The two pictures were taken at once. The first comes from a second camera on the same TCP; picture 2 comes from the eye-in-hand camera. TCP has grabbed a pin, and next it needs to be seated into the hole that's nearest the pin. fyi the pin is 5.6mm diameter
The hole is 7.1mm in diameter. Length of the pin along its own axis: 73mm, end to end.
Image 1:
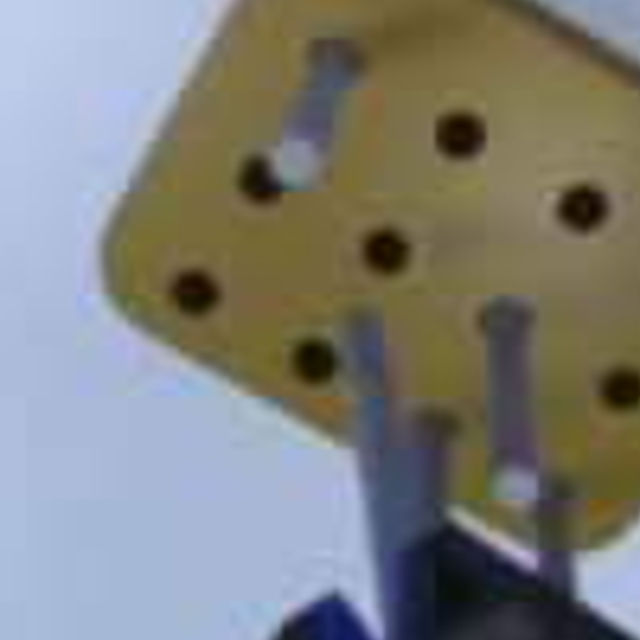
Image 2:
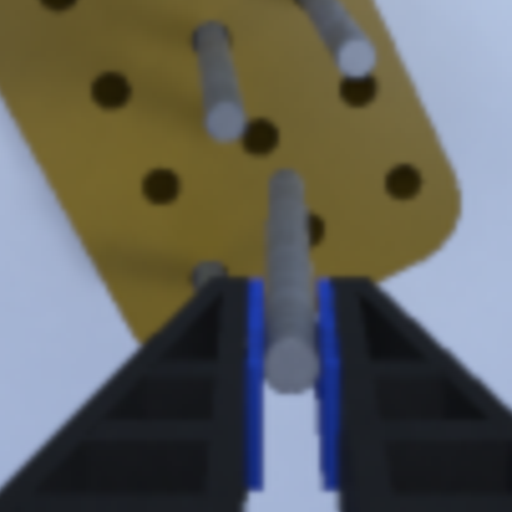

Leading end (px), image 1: x=360, y=326
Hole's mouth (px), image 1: x=385, y=251
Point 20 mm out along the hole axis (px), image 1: x=377, y=305
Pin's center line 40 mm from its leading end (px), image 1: x=390, y=498
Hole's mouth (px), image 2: x=259, y=137
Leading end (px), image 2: x=286, y=185
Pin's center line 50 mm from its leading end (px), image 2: x=288, y=289
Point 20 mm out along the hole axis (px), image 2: x=270, y=176
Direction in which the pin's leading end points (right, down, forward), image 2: [0.01, -0.07, 1.00]
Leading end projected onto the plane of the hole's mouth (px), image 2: x=271, y=137
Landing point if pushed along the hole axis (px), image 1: x=372, y=259
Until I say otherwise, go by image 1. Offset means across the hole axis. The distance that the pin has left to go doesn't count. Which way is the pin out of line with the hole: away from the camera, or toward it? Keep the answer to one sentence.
It is out of line away from the camera.
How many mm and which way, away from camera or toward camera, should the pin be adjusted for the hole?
1.4 mm toward the camera.
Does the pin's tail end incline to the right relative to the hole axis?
Yes
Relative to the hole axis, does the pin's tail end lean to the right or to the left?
Right
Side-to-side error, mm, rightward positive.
-1.6 mm
